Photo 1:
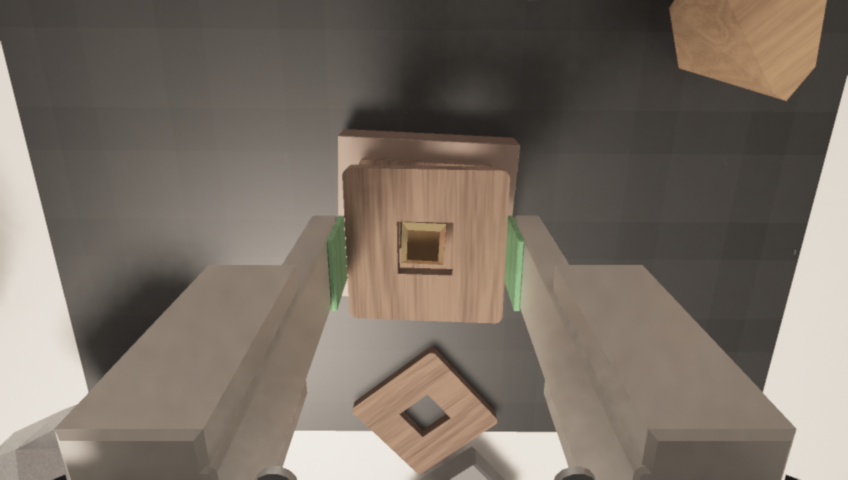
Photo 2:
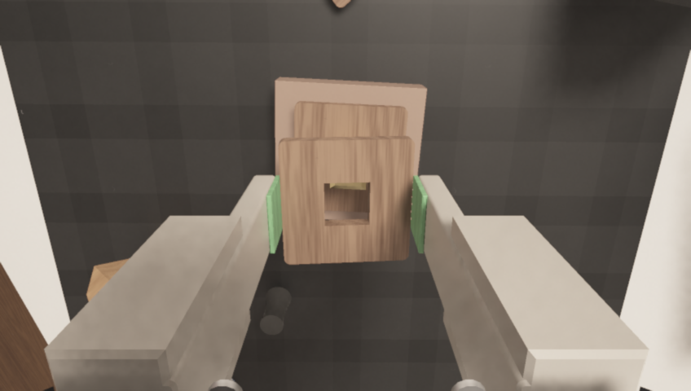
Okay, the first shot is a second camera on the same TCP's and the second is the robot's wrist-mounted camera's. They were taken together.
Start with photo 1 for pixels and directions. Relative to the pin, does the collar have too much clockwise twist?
No.
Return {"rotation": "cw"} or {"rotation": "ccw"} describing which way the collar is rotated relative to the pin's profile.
{"rotation": "ccw"}
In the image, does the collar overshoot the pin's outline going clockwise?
No.
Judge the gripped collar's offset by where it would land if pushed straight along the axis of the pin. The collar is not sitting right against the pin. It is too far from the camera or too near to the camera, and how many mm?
Too near to the camera, by 6.2 mm.
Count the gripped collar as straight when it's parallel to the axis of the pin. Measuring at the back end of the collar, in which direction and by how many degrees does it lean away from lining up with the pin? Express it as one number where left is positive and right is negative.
+5°
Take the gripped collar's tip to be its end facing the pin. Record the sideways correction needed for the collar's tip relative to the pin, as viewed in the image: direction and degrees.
Left, 5°
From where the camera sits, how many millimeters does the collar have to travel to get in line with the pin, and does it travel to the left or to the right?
1.1 mm, to the left
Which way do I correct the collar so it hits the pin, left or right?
left
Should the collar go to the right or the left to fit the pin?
It should go to the left.
